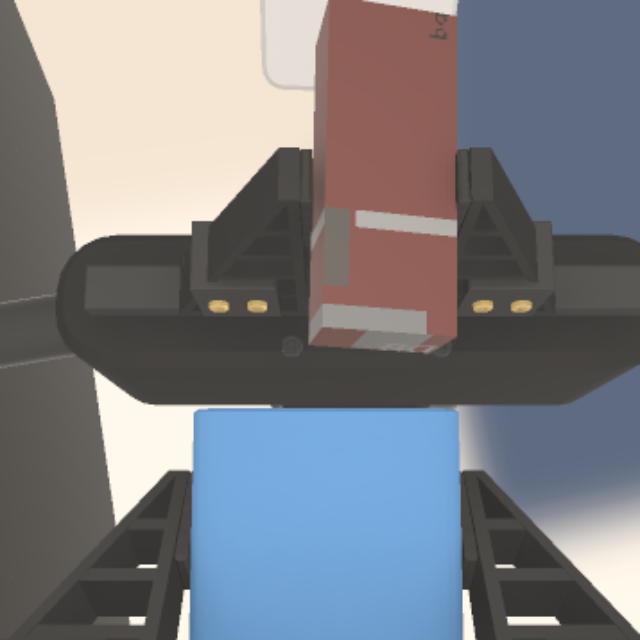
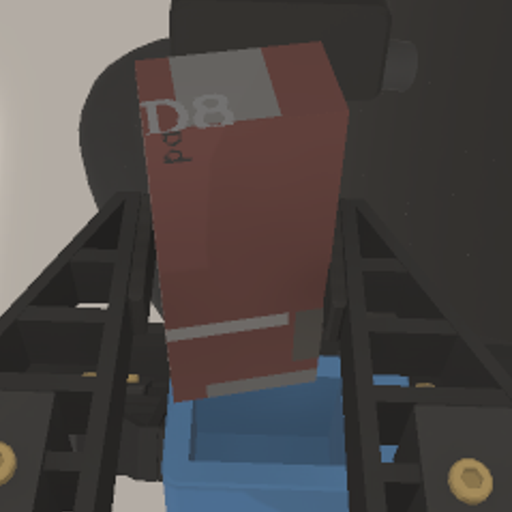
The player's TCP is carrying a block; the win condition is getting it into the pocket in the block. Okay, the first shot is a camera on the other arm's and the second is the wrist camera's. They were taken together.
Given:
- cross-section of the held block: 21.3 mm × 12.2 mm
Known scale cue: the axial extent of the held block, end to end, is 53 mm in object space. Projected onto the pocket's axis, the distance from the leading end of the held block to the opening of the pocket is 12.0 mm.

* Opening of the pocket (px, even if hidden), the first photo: (348, 418)
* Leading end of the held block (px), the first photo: (380, 341)
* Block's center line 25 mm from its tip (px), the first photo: (382, 191)
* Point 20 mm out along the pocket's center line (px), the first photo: (348, 299)
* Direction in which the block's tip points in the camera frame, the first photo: [-0.02, 0.99, -0.10]
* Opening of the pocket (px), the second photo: (267, 417)
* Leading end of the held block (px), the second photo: (238, 356)
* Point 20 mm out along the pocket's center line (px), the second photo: (273, 348)
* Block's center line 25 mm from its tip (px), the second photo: (238, 252)
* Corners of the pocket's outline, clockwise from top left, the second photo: (194, 372), (340, 377), (346, 466), (188, 460)
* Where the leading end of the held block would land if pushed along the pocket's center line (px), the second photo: (237, 396)
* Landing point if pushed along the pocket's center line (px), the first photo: (380, 415)

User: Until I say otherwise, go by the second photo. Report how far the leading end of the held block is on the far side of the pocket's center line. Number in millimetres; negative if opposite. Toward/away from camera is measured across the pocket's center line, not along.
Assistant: 3.3

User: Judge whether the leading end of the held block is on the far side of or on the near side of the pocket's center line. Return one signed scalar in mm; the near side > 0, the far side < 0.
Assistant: -3.3

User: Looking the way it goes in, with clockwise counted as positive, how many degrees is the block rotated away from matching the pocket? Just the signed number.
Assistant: -11

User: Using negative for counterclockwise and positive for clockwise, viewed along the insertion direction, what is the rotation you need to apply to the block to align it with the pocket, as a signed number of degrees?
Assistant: +11°

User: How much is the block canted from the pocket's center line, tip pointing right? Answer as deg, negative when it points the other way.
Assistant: 1

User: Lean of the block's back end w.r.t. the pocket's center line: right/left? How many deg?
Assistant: 1° left

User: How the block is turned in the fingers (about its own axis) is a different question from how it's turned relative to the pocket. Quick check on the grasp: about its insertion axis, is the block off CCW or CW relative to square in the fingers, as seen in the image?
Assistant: CCW

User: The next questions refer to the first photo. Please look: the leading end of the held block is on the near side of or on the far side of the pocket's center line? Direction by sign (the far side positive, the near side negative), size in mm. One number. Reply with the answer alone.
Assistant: -3.2
